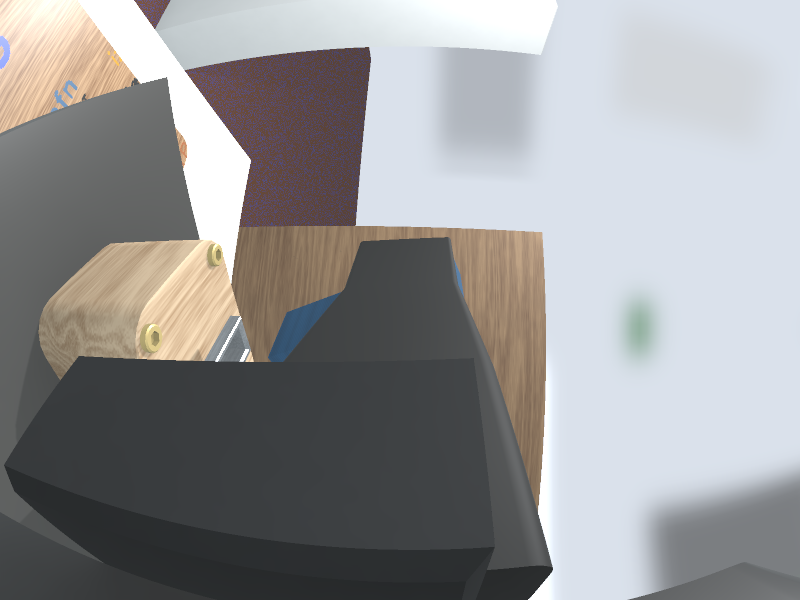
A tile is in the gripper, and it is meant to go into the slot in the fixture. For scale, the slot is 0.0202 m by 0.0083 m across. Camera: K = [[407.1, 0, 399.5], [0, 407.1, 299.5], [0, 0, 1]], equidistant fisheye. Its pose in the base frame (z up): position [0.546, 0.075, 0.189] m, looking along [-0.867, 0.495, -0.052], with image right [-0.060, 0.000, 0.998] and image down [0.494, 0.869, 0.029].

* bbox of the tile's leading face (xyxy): [267, 312, 298, 376]
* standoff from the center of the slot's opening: 1.24 cm
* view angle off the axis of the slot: 64°
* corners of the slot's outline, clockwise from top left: [240, 326], [247, 349], [222, 403], [212, 380]
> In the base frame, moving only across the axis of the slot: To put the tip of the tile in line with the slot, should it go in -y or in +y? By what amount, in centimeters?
+y, 0.12 cm
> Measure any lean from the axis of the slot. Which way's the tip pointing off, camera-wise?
Away from the camera.
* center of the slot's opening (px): [231, 363]
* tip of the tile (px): [284, 342]
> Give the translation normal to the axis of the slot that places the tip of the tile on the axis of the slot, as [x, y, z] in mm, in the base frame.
[9.0, 1.2, 0.0]
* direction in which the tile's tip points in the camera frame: [-0.91, 0.31, 0.26]
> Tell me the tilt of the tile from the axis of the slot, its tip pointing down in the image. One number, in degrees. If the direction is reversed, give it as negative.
+18
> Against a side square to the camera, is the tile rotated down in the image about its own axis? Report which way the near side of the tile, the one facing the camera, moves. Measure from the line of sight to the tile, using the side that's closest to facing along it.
yes
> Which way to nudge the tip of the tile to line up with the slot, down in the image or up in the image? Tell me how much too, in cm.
down, 0.65 cm
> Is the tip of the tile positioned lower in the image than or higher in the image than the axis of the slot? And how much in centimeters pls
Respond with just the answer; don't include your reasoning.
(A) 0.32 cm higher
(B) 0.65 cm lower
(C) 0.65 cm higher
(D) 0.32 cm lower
C
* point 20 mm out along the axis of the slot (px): [303, 369]
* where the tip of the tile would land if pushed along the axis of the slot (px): [242, 340]
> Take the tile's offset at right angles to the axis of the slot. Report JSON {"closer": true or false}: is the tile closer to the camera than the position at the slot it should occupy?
{"closer": false}
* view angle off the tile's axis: 57°
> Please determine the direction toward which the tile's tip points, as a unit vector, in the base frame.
[-0.02, 0.40, -0.92]
